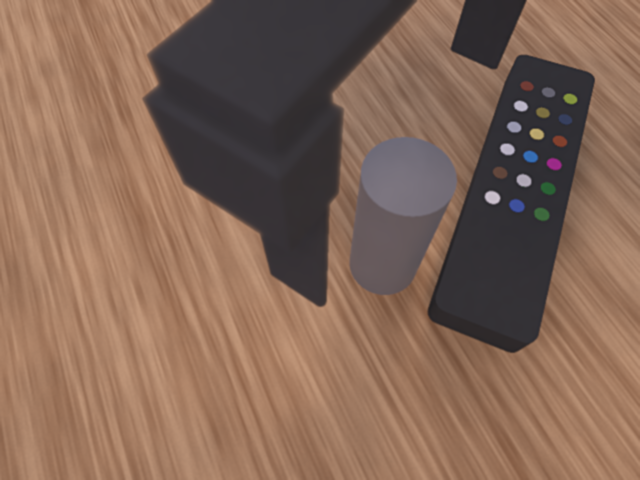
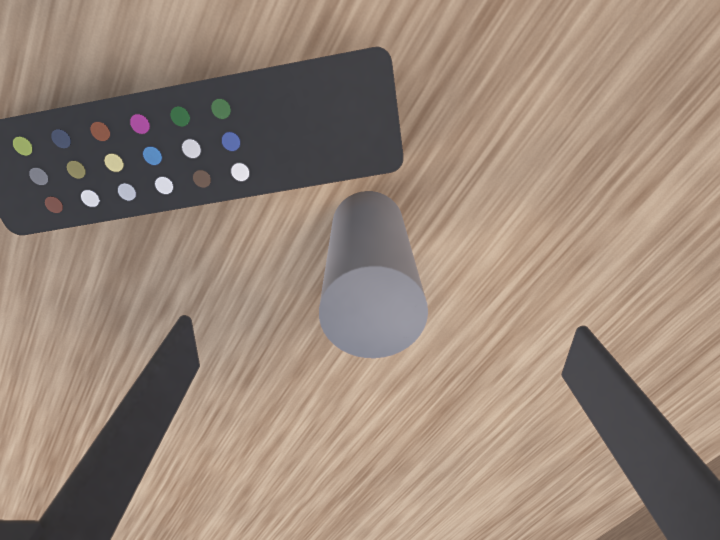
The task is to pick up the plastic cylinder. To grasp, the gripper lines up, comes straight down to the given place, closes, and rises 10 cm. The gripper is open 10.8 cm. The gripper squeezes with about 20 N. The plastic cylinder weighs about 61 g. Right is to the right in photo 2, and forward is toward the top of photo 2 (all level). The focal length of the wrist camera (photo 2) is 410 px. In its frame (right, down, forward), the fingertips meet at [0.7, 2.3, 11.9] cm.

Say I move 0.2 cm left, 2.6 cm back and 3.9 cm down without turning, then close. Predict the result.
The fingers miss it, and close on air.

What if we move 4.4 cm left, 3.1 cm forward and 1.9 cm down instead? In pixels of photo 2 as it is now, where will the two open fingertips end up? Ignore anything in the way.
[50, 218] and [416, 229]

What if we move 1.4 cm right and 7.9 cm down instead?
[286, 237] and [520, 244]

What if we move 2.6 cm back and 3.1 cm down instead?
[236, 348] and [516, 355]

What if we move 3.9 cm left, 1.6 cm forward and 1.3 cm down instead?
[71, 271] and [433, 281]

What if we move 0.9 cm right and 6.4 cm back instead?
[253, 488] and [551, 493]

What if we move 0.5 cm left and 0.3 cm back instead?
[180, 350] and [548, 359]

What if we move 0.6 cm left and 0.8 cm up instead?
[163, 360] and [558, 369]

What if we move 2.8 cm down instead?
[224, 292] and [531, 301]
